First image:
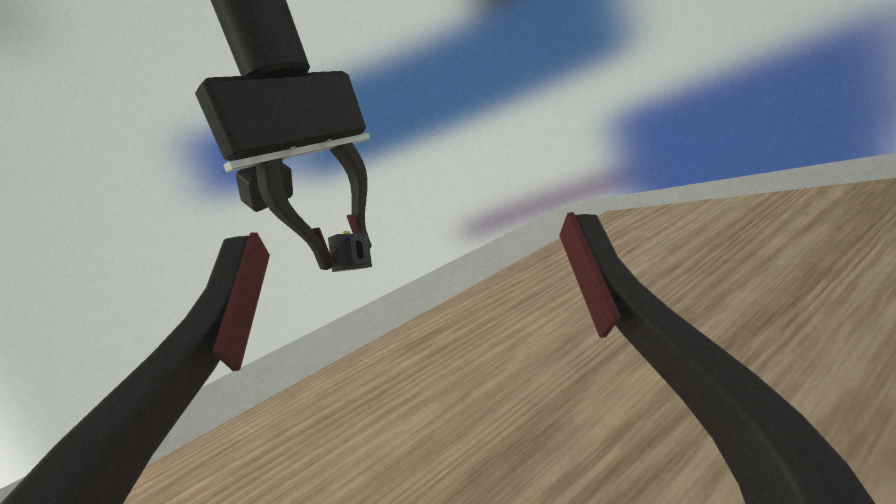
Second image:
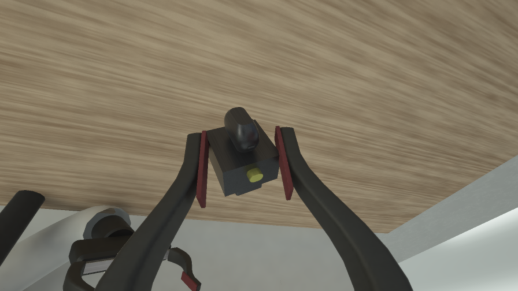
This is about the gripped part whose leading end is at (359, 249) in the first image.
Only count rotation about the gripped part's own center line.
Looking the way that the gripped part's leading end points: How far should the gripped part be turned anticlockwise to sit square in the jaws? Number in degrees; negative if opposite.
-19
